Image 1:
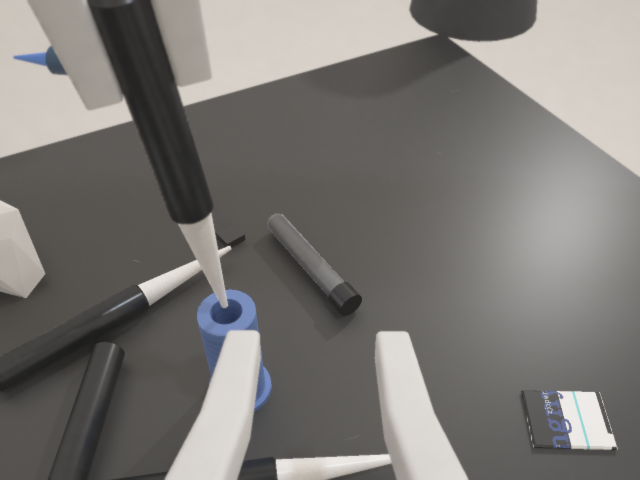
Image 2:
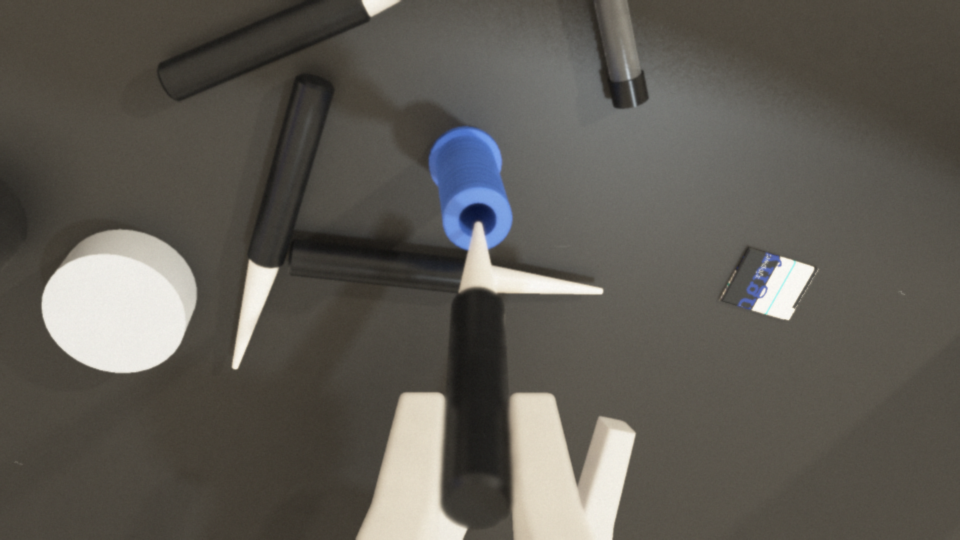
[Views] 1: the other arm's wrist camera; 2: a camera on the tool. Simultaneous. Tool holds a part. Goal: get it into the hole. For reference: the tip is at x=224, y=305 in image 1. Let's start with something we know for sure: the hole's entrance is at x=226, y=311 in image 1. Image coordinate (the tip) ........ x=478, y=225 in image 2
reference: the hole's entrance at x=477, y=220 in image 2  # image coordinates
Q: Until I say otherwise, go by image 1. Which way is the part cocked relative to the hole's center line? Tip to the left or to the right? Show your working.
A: Tip at x=224, y=305
50 mm back along its center line: x=184, y=187
If it were straight, that would be at x=201, y=181
The difference has a component of 18.2 px to the left
At about 4.04 px/mm, that's 18.2 / 4.04 = 4.5 mm
Its back end leans asin(4.5 / 50) = 5° that way, so its tip points to the right
=> Right
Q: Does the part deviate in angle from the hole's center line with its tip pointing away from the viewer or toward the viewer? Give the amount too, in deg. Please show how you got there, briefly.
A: Tip at x=224, y=305
50 mm back along its center line: x=184, y=187
If it were straight, that would be at x=201, y=181
The difference has a component of 2.7 px toward the viewer
At about 2.54 px/mm, that's 2.7 / 2.54 = 1.1 mm
Its back end leans asin(1.1 / 50) = 1° that way, so its tip points away from the viewer
=> 1° away
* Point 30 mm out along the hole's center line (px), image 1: x=213, y=244
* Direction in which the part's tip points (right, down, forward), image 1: [0.09, 0.67, 0.74]
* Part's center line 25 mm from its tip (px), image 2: x=478, y=270
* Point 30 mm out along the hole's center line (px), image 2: x=488, y=272
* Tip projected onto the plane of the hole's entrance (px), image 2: x=477, y=220
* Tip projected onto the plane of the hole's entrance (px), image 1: x=225, y=311
